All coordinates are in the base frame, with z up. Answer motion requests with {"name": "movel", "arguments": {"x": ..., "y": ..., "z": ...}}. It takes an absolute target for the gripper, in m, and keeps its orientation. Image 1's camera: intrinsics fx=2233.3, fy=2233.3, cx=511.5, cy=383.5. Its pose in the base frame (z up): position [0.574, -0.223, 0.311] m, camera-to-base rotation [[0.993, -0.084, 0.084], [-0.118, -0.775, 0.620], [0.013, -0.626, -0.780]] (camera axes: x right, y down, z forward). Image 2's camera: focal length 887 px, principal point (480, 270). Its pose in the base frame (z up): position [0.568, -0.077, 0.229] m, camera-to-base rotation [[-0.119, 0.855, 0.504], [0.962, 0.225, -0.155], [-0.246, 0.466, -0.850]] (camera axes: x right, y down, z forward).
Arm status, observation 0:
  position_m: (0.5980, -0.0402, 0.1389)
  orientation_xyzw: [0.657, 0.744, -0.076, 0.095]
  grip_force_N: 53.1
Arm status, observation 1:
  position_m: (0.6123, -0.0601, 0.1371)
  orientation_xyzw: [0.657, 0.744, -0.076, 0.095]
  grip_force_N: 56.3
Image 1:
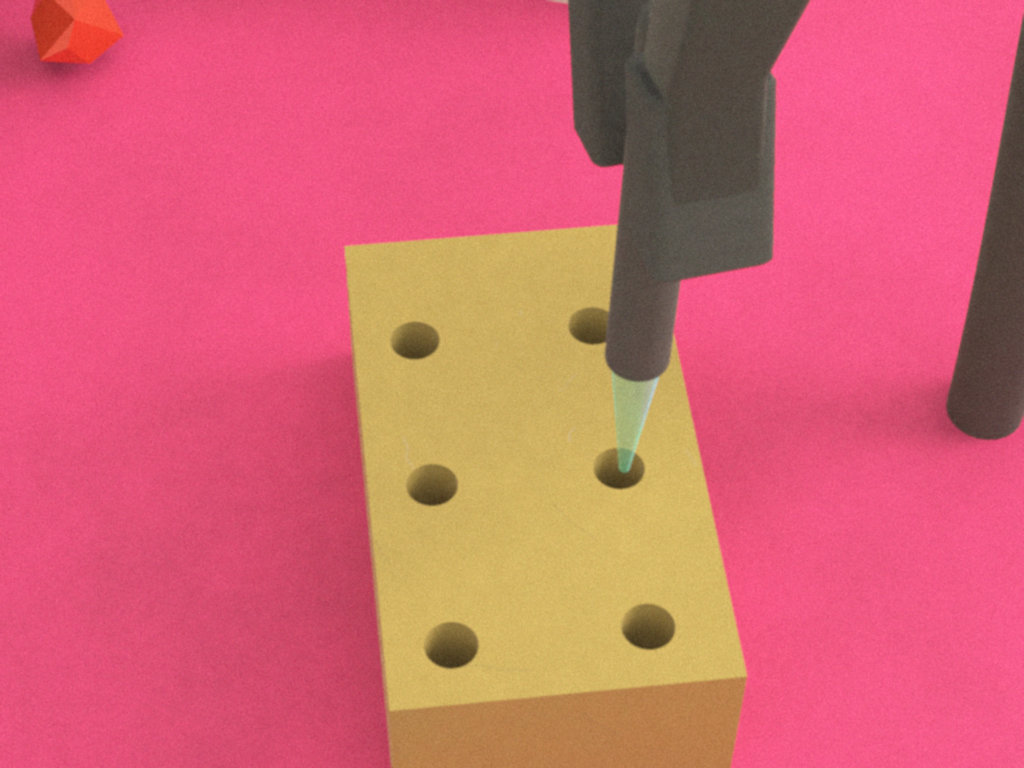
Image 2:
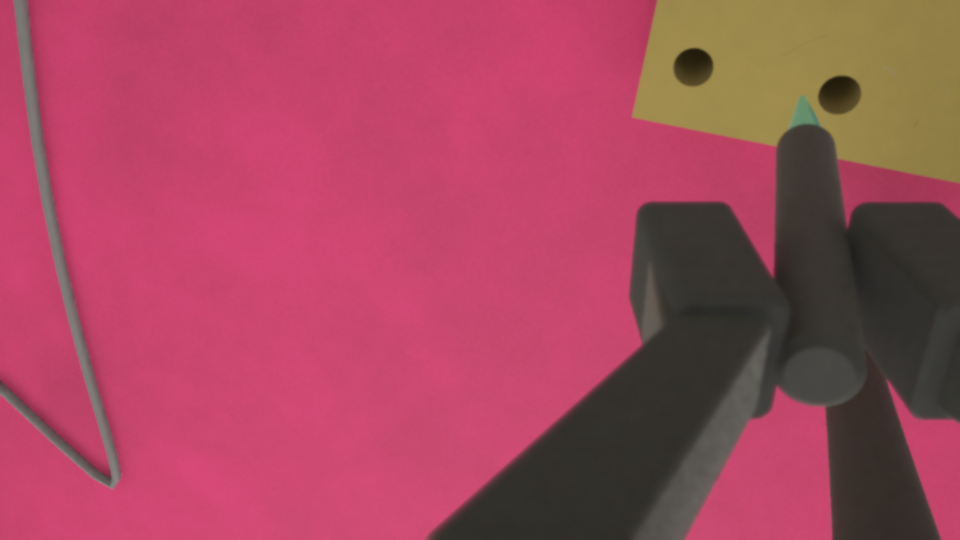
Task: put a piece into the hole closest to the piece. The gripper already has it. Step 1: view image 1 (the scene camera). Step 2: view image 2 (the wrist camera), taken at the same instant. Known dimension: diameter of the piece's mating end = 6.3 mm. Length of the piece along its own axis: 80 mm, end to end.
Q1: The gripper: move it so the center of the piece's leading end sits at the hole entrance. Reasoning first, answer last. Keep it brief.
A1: Now at (0.6123, -0.0601, 0.1371)
Move by (0.0009, 0.0071, -0.0097)
x: 0.6123 + 0.0009 = 0.6132
y: -0.0601 + 0.0071 = -0.0530
z: 0.1371 - 0.0097 = 0.1274
=> {"name": "movel", "arguments": {"x": 0.6132, "y": -0.0530, "z": 0.1274}}
